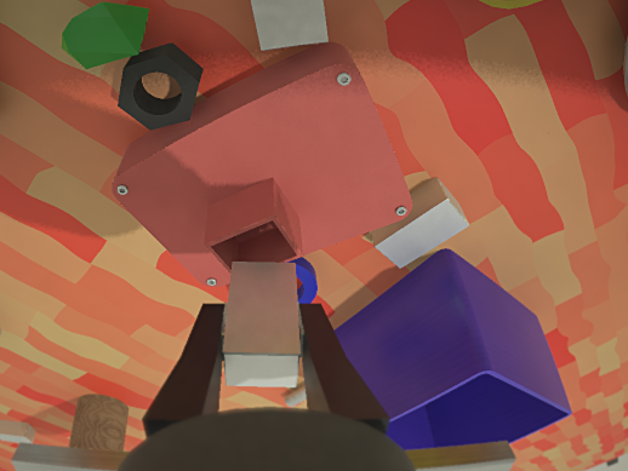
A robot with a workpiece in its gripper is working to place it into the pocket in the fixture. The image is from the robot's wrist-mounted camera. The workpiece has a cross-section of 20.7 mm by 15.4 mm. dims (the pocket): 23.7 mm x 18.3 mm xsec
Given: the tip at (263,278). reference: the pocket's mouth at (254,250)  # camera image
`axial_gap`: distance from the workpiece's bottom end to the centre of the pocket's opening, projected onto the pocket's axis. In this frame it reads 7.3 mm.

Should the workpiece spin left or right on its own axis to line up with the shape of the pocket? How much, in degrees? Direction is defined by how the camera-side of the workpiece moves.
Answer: left, 29°
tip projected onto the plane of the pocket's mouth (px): (263,263)
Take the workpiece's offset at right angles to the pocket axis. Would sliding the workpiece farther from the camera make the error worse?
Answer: Yes
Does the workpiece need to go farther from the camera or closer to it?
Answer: Closer to the camera, by 6.1 mm.
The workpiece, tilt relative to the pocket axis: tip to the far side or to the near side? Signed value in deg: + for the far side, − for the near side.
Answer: 8
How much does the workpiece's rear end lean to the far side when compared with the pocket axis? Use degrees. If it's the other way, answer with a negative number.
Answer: -8
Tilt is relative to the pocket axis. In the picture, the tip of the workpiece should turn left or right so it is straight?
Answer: left
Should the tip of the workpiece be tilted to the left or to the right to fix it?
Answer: The tip should be tilted to the left.
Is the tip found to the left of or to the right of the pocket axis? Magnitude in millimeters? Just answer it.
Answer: right, 3.0 mm
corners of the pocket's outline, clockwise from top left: (210,246), (272,220), (297,255), (238,277)
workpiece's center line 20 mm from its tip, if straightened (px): (264,326)
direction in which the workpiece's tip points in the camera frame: [0.03, -0.72, 0.69]
